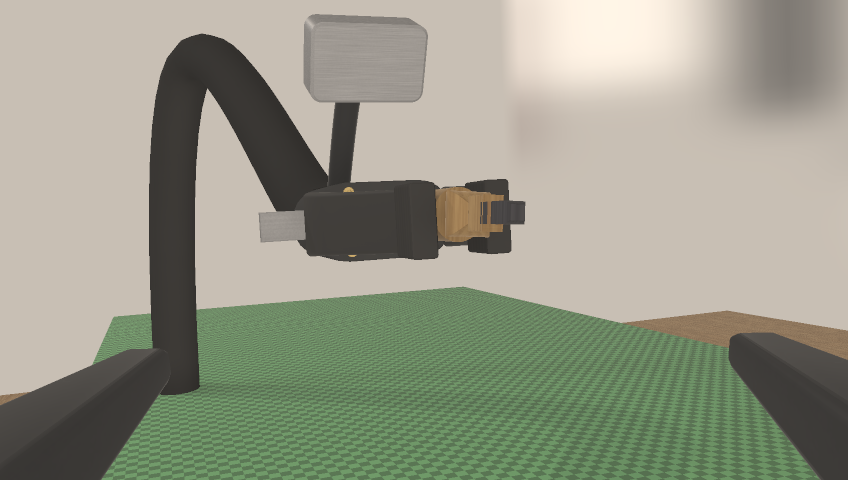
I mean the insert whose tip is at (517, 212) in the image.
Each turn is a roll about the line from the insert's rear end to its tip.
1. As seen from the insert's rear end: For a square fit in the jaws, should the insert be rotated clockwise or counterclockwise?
Clockwise

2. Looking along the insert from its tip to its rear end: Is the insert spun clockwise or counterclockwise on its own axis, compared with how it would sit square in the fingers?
Clockwise

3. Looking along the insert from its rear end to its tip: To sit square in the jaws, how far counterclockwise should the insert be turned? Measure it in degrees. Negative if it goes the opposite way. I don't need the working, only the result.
-5

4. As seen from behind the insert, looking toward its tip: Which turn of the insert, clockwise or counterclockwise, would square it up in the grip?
Clockwise
